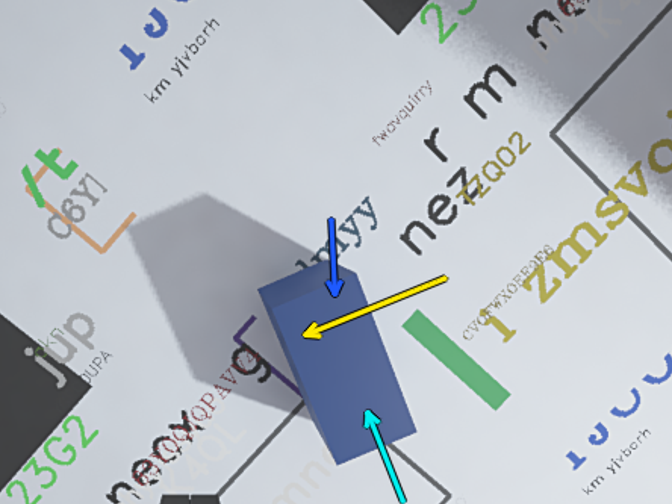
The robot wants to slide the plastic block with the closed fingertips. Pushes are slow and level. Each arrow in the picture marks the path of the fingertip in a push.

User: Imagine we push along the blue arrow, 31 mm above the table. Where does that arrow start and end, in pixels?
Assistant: From (331, 219) to (335, 294)

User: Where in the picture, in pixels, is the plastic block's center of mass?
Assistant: (331, 355)

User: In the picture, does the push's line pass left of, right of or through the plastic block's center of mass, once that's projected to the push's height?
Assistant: Through it

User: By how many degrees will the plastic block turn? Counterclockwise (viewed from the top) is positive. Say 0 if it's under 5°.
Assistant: 0
